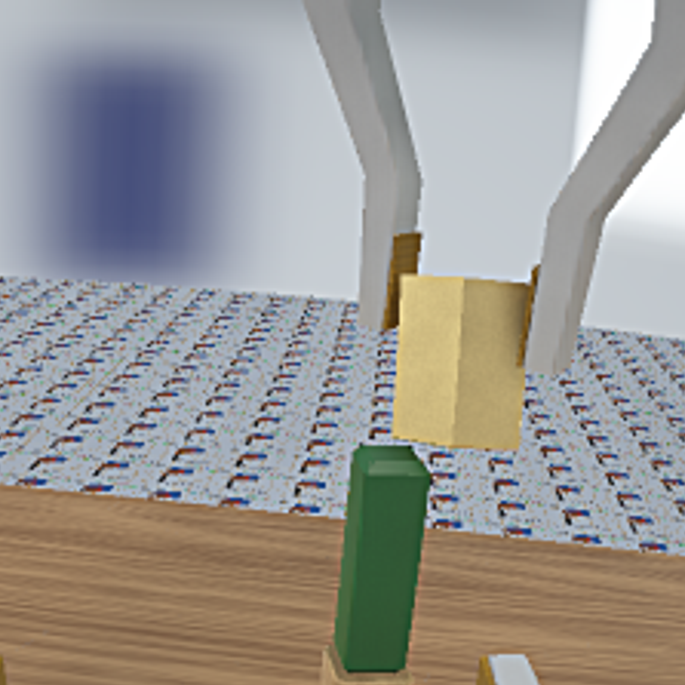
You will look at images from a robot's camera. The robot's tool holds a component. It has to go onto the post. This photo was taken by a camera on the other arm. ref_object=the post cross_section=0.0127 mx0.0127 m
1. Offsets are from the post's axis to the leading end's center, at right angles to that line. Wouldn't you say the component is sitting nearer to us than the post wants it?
No

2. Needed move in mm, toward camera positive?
4.4 mm

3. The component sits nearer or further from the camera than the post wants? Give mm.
Further, 4.4 mm.

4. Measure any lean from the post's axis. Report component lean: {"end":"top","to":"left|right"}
{"end":"top","to":"left"}

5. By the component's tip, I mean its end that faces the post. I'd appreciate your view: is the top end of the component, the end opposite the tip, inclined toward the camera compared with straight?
No

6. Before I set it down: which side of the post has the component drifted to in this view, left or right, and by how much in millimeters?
Right, 11.9 millimeters
